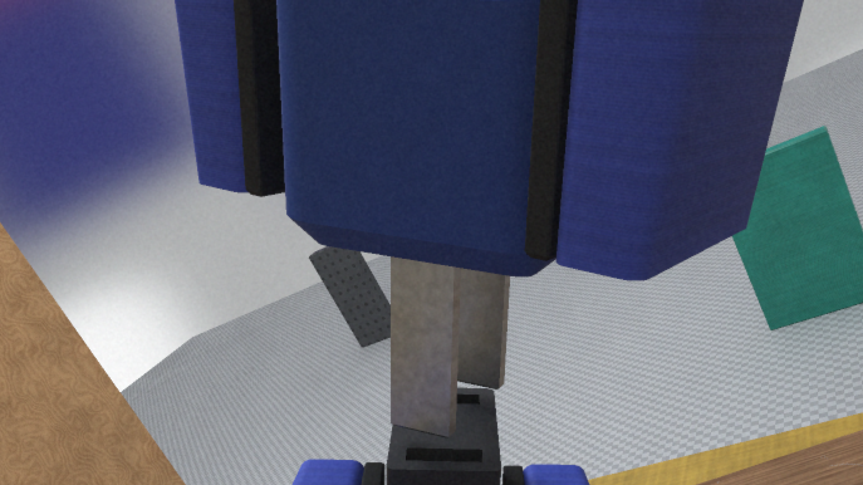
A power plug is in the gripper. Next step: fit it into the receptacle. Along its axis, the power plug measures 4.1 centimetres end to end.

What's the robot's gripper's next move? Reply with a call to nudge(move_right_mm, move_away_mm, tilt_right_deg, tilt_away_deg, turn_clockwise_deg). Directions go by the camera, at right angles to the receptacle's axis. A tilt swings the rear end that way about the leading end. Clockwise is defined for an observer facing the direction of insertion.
nudge(-0.5, -1.8, 0, 0, -25)

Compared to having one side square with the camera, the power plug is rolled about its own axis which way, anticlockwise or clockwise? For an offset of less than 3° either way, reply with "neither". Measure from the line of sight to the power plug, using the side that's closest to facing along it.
clockwise

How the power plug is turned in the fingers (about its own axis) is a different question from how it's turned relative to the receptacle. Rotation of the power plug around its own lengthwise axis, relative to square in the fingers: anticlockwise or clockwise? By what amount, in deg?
12° anticlockwise
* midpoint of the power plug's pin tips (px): (450, 405)
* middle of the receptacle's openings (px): (445, 424)
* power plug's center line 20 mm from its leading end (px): (456, 214)
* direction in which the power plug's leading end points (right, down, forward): [-0.05, 0.92, 0.38]
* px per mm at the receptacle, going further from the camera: 4.4
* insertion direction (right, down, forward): [-0.05, 0.92, 0.38]
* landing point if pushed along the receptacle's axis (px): (450, 417)
